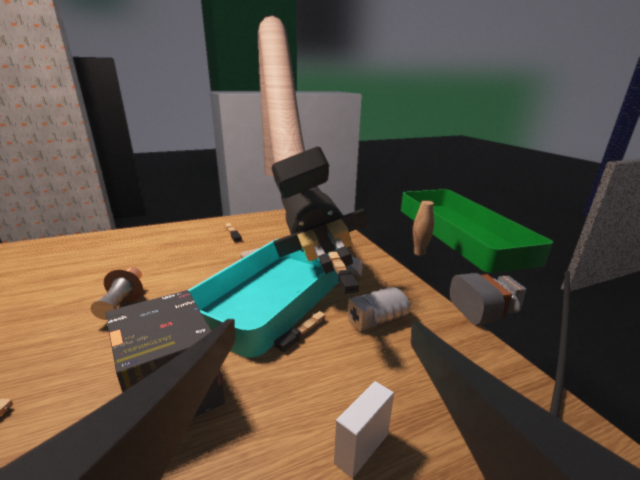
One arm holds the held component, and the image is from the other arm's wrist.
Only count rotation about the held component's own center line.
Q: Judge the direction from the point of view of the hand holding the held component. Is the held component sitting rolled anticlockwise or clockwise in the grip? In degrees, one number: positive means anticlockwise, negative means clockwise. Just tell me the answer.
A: 17
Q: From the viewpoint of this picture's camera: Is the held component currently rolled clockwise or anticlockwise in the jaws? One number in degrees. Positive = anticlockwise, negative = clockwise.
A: -17
